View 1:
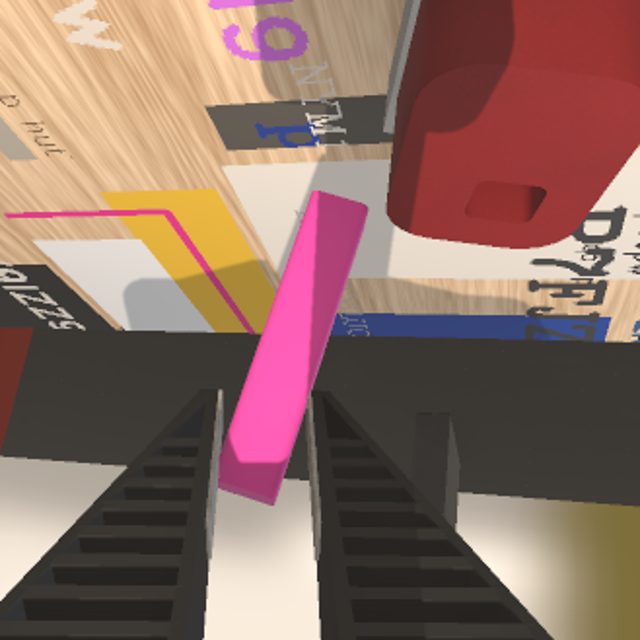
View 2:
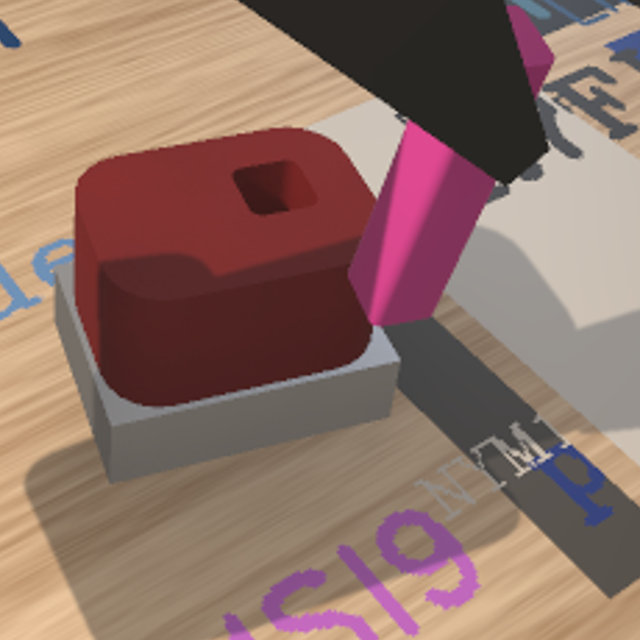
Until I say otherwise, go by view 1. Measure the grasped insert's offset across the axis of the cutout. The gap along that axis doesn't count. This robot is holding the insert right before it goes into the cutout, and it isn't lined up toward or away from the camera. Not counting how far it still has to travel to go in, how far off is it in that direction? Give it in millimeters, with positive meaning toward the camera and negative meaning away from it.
-4 mm
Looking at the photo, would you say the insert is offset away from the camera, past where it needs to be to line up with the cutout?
Yes
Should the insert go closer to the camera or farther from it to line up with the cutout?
Closer
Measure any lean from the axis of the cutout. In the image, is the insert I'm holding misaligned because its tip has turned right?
Yes
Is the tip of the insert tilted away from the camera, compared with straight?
No
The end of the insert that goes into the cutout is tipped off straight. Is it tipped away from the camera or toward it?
toward
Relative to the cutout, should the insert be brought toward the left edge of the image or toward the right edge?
It should be brought toward the right edge.
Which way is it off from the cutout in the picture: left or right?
Left
